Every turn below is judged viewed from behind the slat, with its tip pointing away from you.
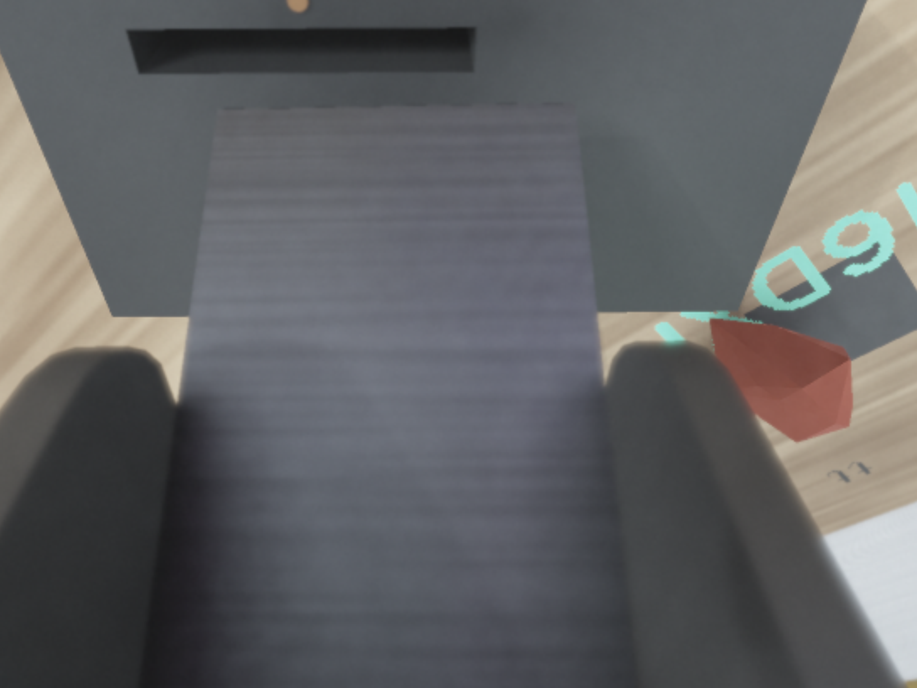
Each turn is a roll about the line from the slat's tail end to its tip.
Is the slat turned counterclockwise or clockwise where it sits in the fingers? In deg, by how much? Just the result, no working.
Counterclockwise, 2 degrees
